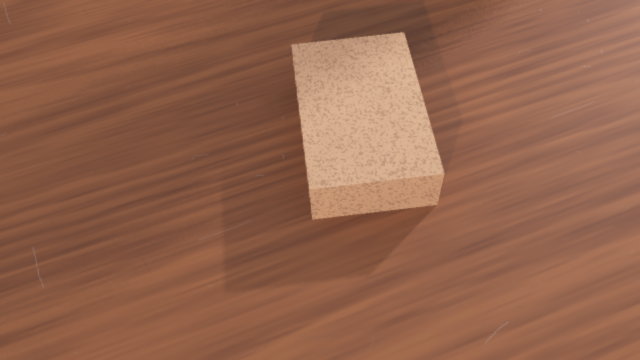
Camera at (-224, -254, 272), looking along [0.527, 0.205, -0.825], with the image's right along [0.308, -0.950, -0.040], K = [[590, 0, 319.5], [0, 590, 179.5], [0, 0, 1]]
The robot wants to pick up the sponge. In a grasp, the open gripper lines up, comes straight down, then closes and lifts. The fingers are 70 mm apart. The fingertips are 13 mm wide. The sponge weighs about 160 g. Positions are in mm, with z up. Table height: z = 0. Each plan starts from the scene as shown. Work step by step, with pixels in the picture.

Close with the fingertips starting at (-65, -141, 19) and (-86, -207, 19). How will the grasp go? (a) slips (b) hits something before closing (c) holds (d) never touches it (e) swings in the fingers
Open fingertips: (229, 161) and (336, 225)
Their height above the table: 19 mm
Way in: clear.
The fingers overlap it by 10 mm from their tips.
They meet a corner or a slope.
That's too steep for friction to hold.
Answer: a

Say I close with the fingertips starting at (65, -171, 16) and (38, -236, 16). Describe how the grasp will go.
Open fingertips: (351, 19) and (443, 67)
Their height above the table: 16 mm
Way in: clear.
The fingers overlap it by 13 mm from their tips.
They only catch its edge, so the first finger pushes it aside.
Answer: A finger catches its edge, and pushes it aside.
